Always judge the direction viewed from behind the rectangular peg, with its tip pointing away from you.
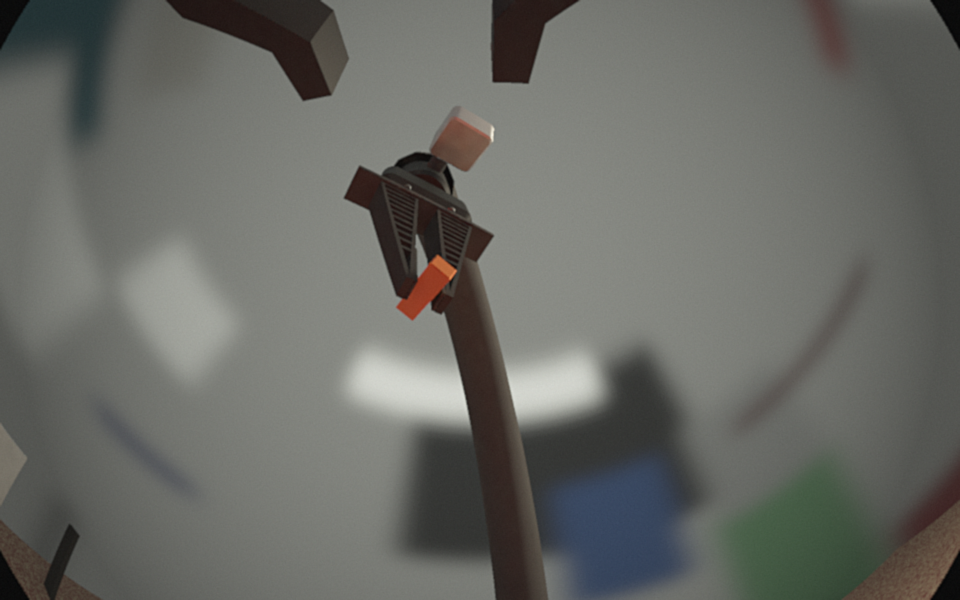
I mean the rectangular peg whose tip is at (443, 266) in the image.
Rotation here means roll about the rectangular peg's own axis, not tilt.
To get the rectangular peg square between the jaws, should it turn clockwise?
yes
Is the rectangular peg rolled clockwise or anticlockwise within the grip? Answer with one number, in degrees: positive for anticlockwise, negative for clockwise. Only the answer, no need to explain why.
21
